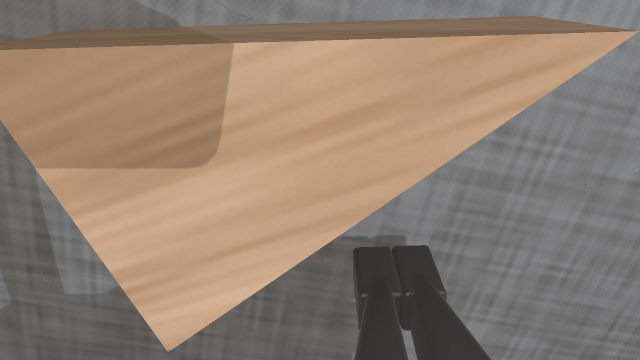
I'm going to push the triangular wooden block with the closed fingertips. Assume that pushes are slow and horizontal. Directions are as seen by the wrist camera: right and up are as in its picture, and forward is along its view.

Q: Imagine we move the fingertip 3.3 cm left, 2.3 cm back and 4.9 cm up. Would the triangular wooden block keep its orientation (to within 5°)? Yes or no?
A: No

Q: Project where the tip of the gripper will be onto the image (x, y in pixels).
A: (271, 79)

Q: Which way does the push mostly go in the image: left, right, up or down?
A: up

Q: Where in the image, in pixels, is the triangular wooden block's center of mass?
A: (254, 138)
